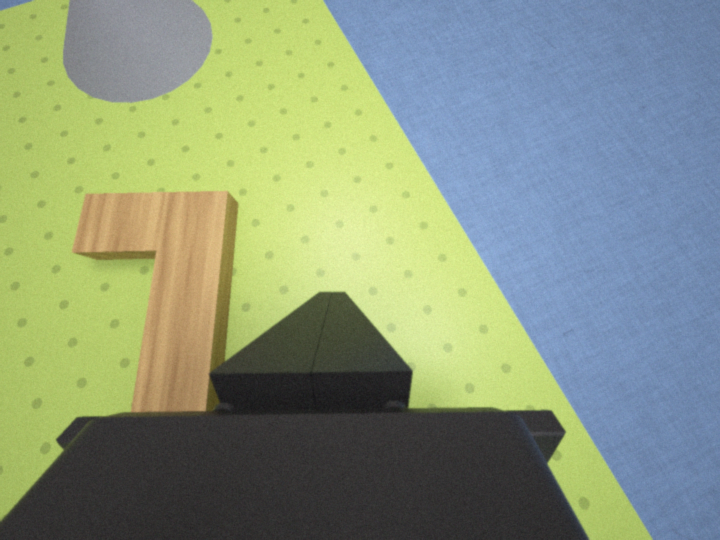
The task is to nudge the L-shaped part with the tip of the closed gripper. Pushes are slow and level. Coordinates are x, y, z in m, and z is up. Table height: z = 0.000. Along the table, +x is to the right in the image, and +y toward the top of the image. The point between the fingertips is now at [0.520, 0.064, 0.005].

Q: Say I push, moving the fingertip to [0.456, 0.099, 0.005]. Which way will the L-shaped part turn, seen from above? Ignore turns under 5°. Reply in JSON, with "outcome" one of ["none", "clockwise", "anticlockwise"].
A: {"outcome": "anticlockwise"}

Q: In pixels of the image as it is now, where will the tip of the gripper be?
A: [187, 225]

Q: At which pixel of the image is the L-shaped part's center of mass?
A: [173, 308]
